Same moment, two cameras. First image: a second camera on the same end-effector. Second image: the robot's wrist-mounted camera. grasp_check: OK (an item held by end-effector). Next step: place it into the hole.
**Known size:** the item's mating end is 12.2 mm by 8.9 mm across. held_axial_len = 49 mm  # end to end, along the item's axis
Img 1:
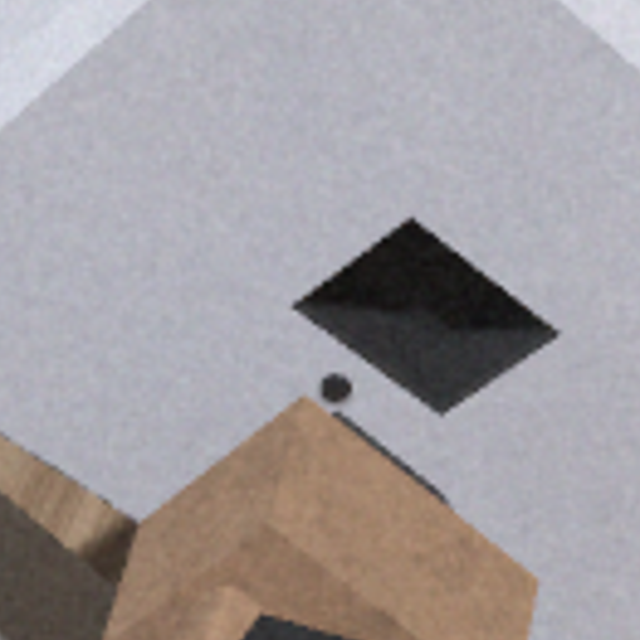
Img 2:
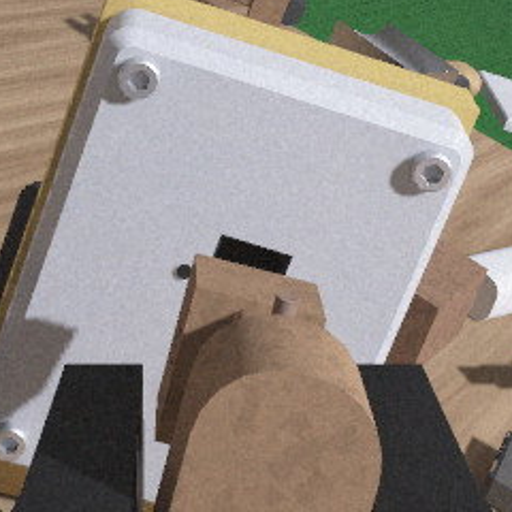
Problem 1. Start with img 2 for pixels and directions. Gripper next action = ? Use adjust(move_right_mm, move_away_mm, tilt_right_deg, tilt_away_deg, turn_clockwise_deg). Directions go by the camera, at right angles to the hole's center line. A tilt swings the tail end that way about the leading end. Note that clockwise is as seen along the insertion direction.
adjust(1.0, 4.2, -1, 11, 4)
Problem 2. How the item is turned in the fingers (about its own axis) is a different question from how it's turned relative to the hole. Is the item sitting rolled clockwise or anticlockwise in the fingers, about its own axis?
clockwise
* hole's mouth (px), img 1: (426, 320)
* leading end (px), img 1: (356, 477)
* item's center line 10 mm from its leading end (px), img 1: (326, 596)
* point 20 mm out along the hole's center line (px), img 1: (432, 568)
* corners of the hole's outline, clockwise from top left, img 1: (301, 306), (411, 224), (551, 334), (441, 409)
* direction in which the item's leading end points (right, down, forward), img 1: [0.19, -0.78, 0.60]
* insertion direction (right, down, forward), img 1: [0.02, -0.83, 0.55]
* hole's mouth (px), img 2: (240, 287)
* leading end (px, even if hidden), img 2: (234, 319)
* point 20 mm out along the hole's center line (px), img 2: (247, 381)
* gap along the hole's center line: 13.5 mm
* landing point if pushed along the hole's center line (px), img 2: (230, 259)
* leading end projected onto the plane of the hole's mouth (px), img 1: (356, 312)
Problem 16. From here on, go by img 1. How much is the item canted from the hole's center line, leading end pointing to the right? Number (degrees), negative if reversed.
10
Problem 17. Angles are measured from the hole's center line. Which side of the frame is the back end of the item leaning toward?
Left
